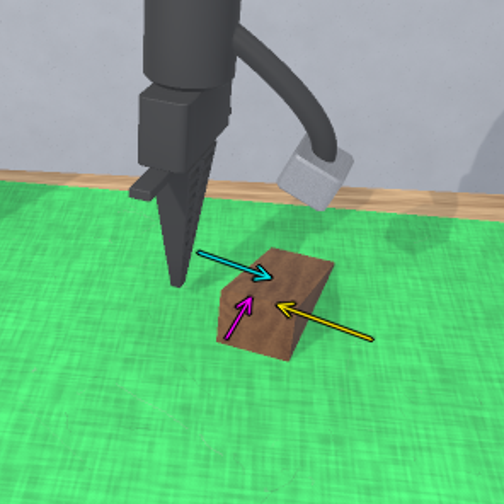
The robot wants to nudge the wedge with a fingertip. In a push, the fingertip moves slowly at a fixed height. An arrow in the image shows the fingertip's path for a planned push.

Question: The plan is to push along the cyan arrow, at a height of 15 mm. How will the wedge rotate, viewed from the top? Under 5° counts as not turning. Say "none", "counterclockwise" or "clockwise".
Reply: clockwise
